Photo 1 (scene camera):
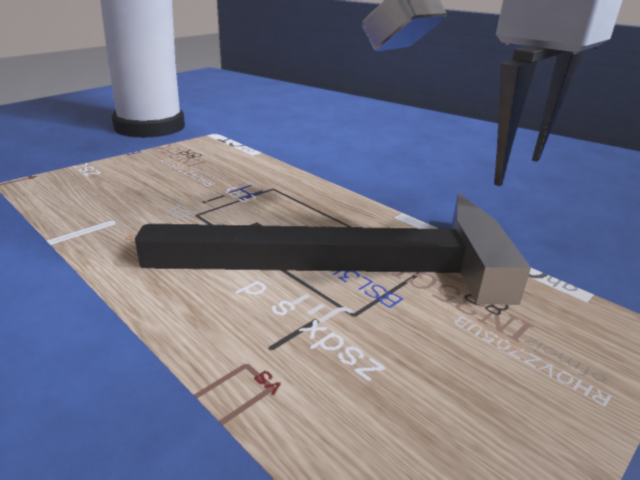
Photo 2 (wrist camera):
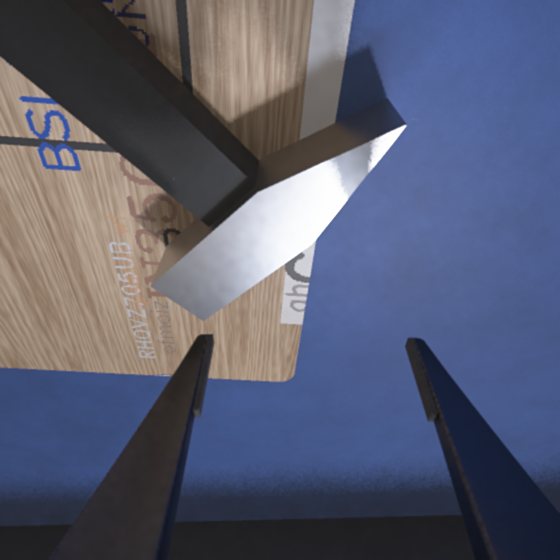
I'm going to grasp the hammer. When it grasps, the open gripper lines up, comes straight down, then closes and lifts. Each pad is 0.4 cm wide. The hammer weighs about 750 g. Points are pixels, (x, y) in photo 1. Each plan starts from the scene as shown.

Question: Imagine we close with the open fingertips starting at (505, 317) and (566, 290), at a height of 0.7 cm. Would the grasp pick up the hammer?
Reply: No.

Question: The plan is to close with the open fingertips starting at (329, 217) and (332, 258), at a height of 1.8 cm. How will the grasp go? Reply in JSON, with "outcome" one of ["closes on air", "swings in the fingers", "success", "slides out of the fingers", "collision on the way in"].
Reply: {"outcome": "swings in the fingers"}

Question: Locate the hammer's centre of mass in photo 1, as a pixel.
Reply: (459, 249)
